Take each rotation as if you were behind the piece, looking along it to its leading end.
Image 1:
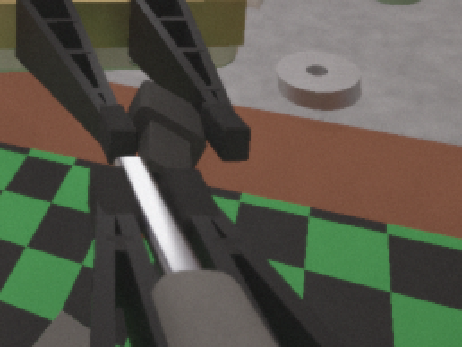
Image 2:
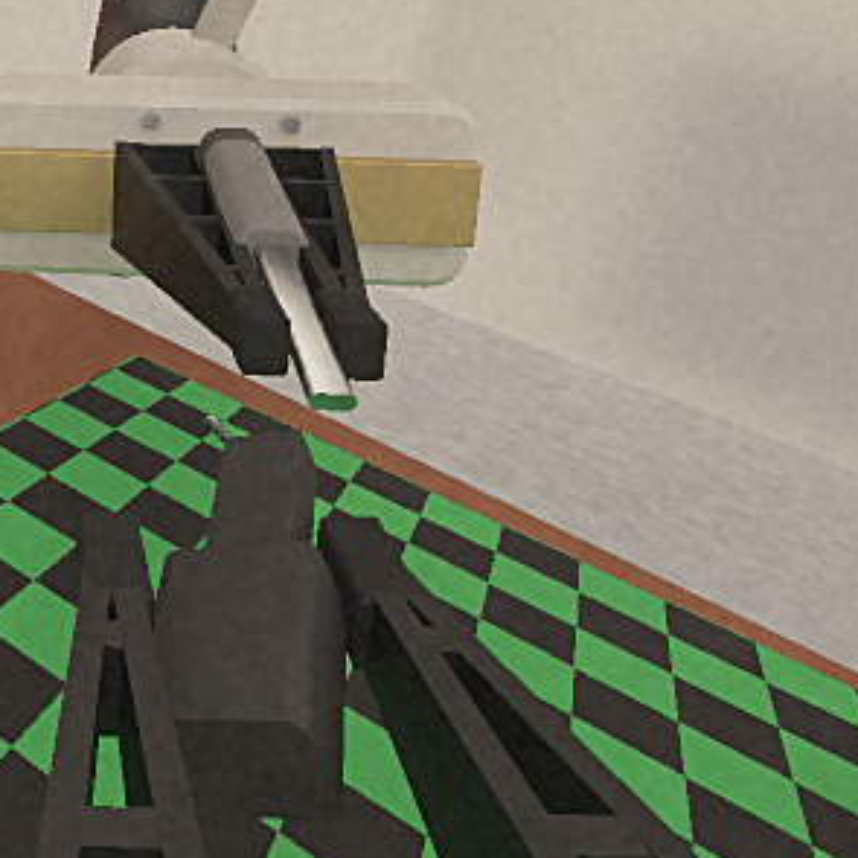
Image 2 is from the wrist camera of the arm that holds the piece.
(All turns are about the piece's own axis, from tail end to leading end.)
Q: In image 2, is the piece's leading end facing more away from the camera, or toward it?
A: Away
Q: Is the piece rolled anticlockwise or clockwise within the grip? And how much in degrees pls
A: Anticlockwise, 26 deg
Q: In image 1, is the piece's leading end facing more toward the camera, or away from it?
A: Toward
